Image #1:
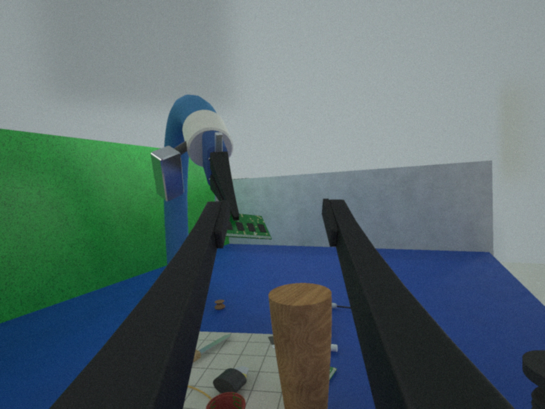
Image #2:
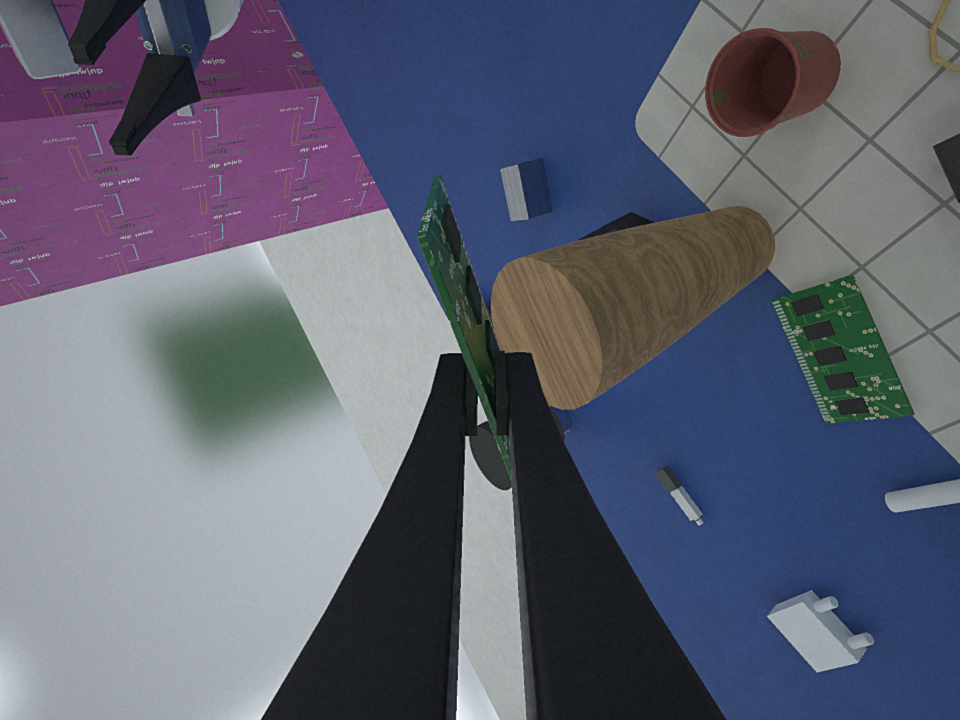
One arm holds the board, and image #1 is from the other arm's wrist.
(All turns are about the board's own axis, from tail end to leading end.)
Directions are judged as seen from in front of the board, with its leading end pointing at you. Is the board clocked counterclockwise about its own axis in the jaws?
No
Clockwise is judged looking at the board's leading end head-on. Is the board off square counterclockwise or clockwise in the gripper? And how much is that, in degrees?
16° clockwise
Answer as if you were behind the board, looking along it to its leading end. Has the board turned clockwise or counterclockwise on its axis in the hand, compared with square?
Counterclockwise
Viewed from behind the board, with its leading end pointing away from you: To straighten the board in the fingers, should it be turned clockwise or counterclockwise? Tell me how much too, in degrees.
16° clockwise
